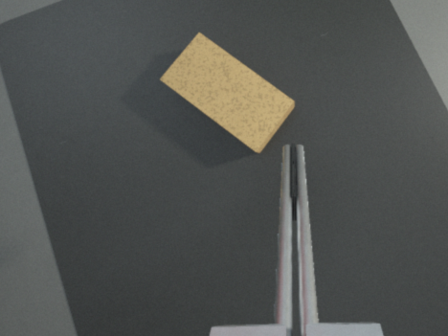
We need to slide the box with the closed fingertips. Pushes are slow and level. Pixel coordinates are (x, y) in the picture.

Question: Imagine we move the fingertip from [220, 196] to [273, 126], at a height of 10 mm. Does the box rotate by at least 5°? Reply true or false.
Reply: true
